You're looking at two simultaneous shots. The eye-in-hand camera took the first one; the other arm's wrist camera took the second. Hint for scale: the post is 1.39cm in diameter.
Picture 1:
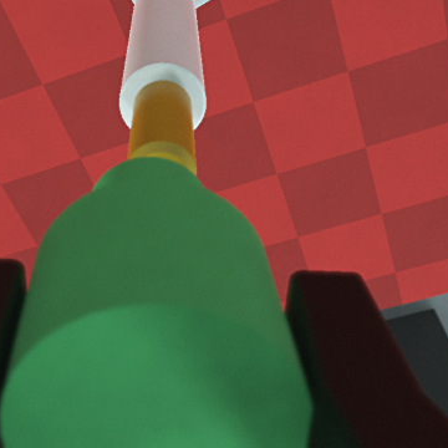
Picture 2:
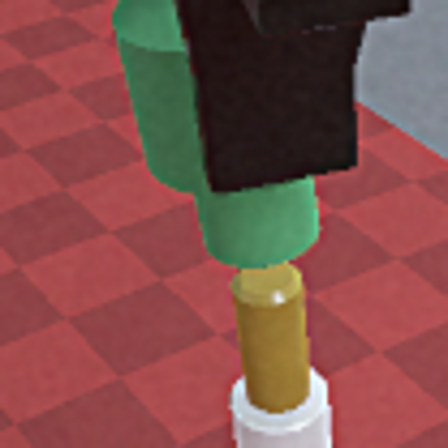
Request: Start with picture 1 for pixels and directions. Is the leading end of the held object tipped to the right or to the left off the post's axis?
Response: Left

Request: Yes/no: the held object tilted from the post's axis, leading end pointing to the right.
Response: No

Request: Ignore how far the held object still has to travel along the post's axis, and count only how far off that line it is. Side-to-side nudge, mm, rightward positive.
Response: 2.1 mm

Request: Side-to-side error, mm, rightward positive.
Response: -2.1 mm

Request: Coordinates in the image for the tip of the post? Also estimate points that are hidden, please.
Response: (161, 176)

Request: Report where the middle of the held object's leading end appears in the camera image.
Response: (148, 210)

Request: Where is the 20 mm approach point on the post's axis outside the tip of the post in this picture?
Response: (159, 236)

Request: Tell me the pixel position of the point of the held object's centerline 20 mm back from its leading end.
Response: (150, 276)

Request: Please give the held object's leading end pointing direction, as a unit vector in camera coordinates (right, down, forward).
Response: [0.03, -0.42, 0.91]

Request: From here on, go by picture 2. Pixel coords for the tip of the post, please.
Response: (266, 276)

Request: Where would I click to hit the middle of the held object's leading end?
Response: (262, 233)

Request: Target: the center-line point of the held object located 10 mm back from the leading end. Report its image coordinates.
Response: (253, 190)

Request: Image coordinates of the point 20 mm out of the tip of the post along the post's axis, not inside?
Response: (257, 194)

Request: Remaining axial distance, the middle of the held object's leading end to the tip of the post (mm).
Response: 12.5 mm

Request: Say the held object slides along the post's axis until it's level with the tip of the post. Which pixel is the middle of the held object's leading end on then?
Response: (267, 283)

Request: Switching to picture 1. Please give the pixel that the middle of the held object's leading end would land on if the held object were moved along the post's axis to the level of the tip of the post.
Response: (150, 174)

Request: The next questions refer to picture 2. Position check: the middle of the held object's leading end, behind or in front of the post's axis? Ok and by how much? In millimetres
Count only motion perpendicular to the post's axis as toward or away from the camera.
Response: 2.2 mm in front
